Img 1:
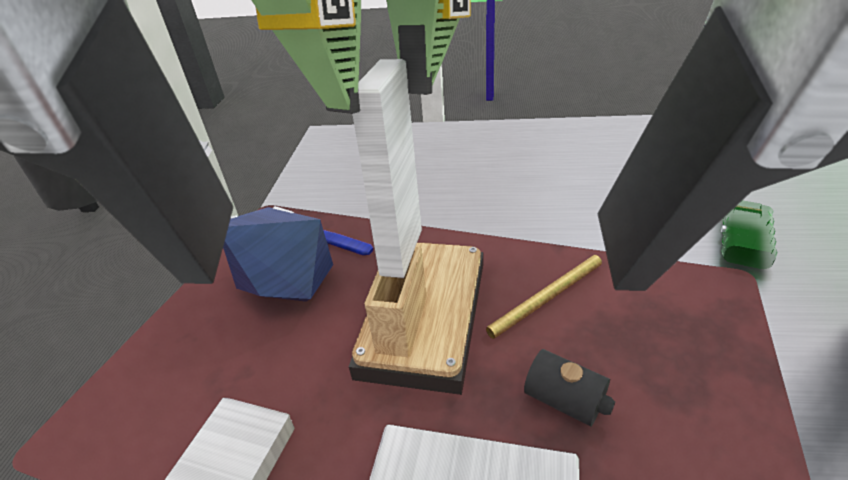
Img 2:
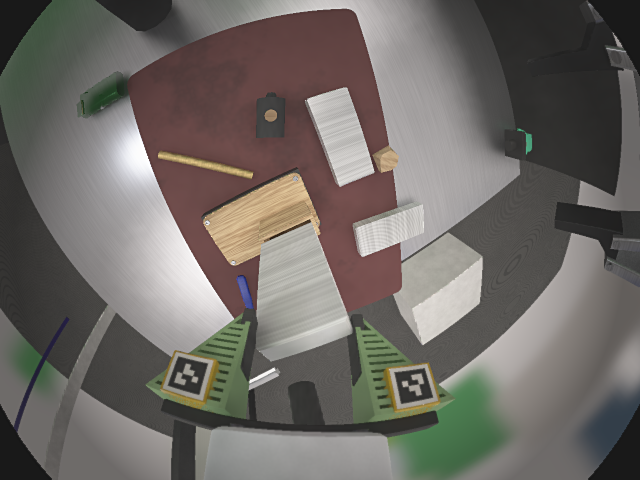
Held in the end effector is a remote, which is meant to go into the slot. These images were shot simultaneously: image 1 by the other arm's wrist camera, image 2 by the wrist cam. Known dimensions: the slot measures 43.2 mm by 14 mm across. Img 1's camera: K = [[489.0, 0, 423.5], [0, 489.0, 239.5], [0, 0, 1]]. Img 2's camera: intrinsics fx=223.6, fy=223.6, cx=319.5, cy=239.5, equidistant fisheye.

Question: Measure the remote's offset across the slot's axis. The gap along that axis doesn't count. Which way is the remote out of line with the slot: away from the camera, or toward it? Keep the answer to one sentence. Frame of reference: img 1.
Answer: It is out of line toward the camera.
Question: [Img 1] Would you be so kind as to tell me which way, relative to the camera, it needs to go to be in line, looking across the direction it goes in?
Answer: Away from the camera
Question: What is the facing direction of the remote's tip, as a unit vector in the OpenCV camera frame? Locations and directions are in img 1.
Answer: [0.08, 0.81, 0.58]
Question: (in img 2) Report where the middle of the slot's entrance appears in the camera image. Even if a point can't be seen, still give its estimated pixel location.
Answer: (289, 236)
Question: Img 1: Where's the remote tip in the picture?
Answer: (401, 253)
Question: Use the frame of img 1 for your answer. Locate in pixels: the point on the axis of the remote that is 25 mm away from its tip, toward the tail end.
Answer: (396, 213)
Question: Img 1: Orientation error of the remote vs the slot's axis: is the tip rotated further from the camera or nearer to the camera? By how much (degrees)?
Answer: Nearer, 3°
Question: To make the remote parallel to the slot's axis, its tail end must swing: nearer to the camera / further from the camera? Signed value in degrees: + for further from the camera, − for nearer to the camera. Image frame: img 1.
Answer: -3
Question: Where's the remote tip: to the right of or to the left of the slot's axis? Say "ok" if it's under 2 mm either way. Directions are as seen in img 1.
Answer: Right
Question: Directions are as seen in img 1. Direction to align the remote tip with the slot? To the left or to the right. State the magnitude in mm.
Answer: Left, 5 mm
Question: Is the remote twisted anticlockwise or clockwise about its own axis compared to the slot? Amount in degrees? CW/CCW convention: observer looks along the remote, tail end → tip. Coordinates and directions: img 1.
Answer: 0°
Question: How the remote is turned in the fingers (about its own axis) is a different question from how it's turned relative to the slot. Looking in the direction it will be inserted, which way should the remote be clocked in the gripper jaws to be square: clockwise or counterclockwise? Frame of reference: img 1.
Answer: Clockwise
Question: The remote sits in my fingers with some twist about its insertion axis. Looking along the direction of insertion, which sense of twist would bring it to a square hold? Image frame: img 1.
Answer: Clockwise
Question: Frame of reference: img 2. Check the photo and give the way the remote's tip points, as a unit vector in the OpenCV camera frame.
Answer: [-0.18, -0.47, 0.86]
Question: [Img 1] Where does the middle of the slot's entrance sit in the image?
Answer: (394, 274)
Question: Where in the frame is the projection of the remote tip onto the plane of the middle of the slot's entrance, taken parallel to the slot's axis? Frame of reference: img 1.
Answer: (404, 275)
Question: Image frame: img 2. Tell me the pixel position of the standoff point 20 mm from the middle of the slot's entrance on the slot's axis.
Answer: (292, 247)
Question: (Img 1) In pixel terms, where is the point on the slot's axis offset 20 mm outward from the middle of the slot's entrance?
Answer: (390, 246)
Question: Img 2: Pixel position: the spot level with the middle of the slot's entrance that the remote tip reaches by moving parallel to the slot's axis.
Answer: (287, 230)
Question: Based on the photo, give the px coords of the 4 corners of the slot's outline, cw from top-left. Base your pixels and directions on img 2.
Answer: (263, 240), (310, 218), (316, 232), (270, 253)
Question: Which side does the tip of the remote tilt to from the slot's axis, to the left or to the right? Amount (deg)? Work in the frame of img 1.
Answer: 0°
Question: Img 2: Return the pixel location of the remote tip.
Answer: (289, 239)
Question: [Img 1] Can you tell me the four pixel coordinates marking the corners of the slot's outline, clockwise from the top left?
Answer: (392, 248), (415, 250), (397, 303), (371, 300)
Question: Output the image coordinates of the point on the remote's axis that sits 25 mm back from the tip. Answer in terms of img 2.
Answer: (291, 256)
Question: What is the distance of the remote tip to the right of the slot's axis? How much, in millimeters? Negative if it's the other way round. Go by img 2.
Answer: -1
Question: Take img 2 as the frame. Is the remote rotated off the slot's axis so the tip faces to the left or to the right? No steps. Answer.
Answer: Right
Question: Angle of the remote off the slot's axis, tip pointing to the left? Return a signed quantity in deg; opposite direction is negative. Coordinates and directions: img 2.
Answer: -3
